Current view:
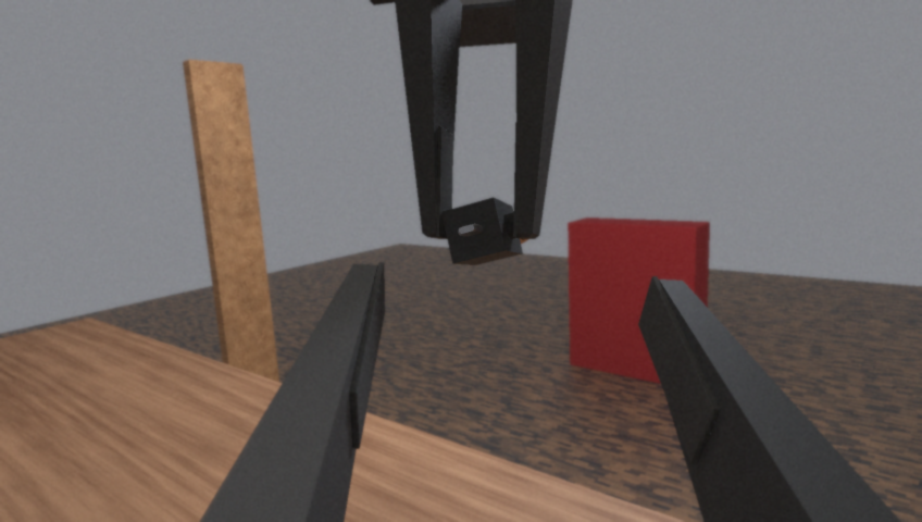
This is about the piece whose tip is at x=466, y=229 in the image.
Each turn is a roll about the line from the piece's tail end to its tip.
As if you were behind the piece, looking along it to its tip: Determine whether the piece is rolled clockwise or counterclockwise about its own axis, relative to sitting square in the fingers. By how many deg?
14.1 degrees clockwise

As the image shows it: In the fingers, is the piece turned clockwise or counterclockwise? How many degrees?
14.1 degrees counterclockwise

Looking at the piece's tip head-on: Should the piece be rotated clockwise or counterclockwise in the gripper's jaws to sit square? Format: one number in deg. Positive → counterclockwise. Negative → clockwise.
-14.1

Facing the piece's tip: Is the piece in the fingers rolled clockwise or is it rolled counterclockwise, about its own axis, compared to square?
Counterclockwise
